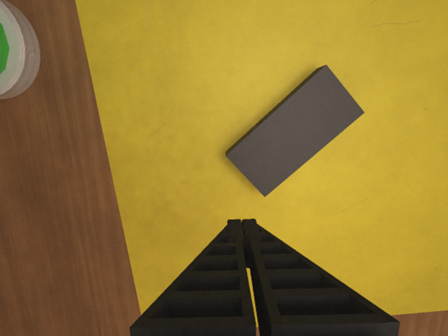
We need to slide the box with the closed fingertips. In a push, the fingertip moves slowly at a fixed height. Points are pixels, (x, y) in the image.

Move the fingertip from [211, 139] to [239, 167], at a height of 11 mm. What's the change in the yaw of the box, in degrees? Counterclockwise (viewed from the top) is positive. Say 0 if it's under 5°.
21
